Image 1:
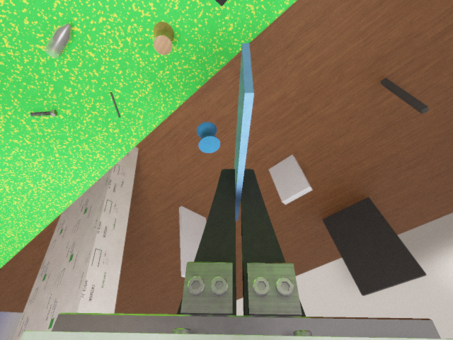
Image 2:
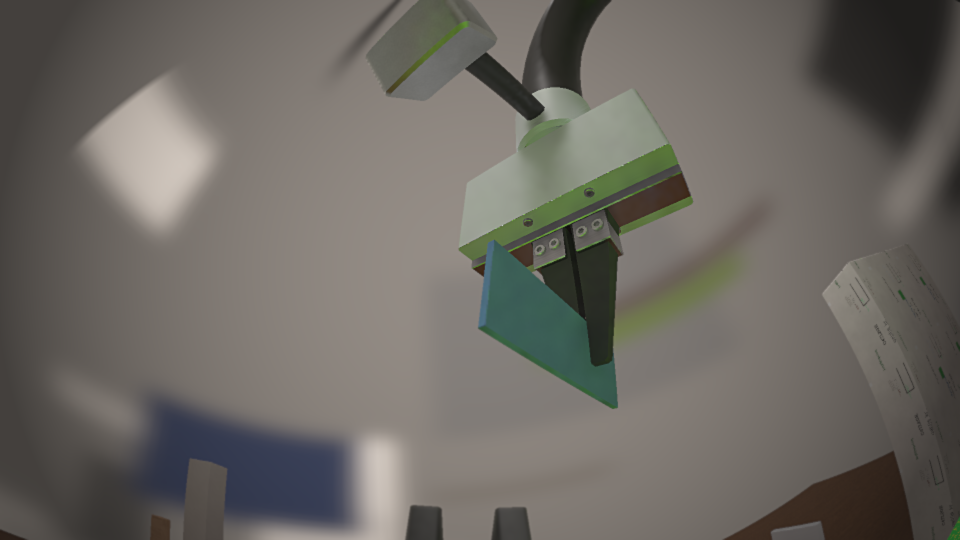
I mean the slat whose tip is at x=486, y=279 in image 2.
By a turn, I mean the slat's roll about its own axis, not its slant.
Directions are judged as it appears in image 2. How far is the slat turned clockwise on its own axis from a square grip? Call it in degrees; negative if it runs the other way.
0
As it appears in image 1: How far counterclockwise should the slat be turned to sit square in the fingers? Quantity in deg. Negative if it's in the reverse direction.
0
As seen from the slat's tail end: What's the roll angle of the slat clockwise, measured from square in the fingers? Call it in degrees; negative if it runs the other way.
0
